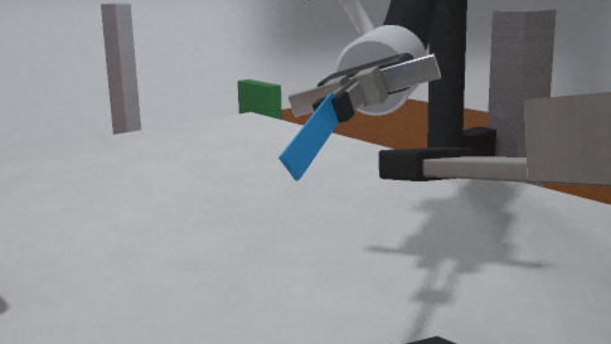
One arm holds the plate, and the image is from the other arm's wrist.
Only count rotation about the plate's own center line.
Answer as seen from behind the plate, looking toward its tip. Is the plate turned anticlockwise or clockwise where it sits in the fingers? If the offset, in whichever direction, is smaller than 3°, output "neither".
Clockwise
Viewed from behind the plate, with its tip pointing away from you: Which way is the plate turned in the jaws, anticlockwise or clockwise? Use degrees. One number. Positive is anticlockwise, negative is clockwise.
-16
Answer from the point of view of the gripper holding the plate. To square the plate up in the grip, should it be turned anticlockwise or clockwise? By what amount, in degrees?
Anticlockwise, 16°
